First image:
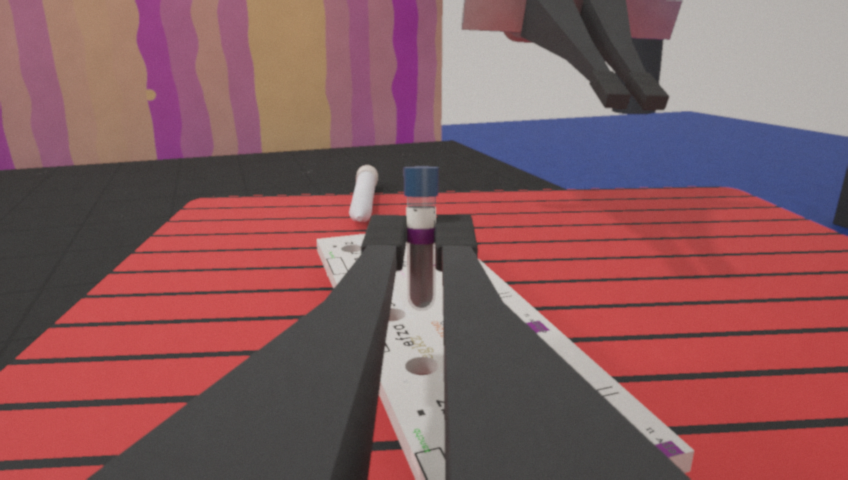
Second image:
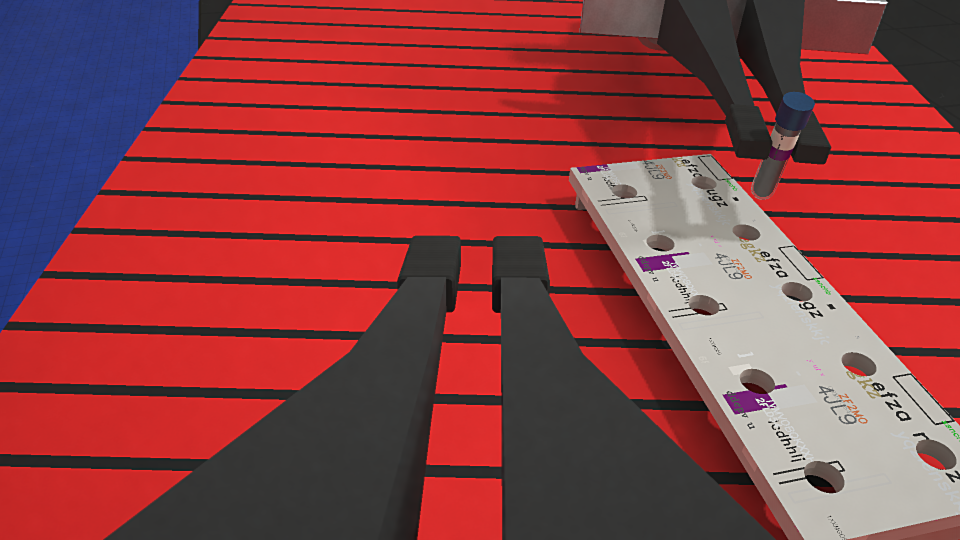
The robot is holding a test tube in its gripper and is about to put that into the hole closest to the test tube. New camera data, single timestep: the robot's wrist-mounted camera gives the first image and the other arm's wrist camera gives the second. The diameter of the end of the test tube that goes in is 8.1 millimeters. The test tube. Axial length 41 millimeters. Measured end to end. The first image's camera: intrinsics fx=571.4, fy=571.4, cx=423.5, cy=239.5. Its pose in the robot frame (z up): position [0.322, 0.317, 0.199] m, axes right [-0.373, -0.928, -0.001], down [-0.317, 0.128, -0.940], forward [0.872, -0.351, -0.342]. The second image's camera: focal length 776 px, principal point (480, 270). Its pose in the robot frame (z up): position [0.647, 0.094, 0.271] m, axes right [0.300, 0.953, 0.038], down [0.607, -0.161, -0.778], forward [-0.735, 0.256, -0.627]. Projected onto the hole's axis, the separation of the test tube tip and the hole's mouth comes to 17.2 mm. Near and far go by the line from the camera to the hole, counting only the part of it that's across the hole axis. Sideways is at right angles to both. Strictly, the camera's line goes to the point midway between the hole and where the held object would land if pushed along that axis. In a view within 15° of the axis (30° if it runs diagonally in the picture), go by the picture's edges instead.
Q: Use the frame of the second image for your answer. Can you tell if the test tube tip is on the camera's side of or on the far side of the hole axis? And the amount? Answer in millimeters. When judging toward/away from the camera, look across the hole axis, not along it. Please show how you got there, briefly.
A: The second image: leading end at (759, 196), hole at (746, 232)
The first image: leading end at (421, 310), hole at (421, 365)
Let g be the gap along the axis, d the offset away from the second image's camera, and s the offset to the right in the second image
s ≈ 0.8 mm
In the second image it looks 13.4 mm out along the axis: 0.84 g + 0.54 d = 13.4
In the first image it looks 15.7 mm out along the axis: 0.84 g - 0.5 d + 0.19 s = 15.7
Solving: g = 17.3 mm, d = -2.1 mm
So: Camera's side, 2.1 mm
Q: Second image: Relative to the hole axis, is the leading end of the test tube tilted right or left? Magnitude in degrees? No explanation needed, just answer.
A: Left, 4°
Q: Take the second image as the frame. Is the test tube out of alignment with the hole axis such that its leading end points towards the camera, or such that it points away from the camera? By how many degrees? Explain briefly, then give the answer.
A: If it were straight, the test tube would be seen about 60° from end-on
It's seen about 50° from end-on
Its top leans 60 - 50 = 10° towards the camera, so its leading end points away from the camera
So: Away, 10°
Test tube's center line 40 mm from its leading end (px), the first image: (421, 171)
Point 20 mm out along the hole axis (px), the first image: (421, 304)
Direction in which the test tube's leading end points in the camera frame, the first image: [0.00, 0.99, 0.17]
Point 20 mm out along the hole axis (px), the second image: (760, 186)
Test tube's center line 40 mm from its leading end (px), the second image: (797, 103)
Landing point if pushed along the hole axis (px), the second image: (747, 235)
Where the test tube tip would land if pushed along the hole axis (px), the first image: (421, 361)
